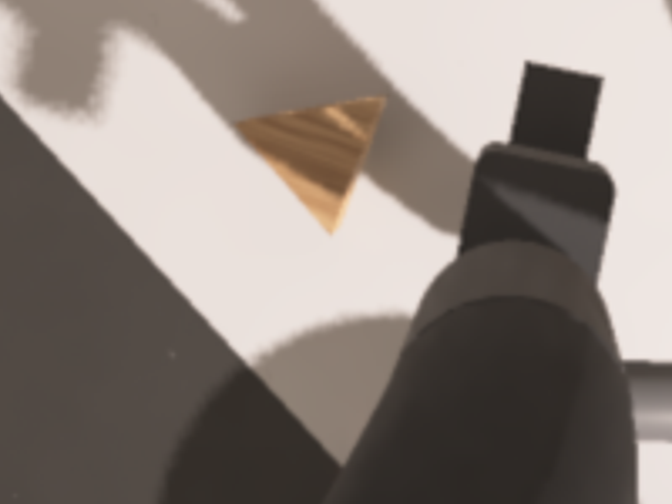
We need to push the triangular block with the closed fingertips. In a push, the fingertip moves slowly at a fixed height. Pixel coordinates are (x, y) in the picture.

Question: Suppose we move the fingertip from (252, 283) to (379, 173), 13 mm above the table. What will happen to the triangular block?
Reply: It slides, and turns counterclockwise by about 70° (seen from above).
